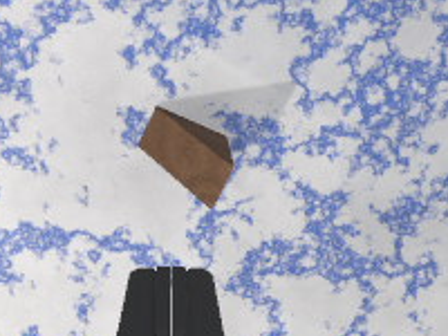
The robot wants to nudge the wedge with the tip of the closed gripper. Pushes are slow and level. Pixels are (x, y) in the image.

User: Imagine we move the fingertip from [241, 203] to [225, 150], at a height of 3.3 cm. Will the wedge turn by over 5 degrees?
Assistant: Yes.
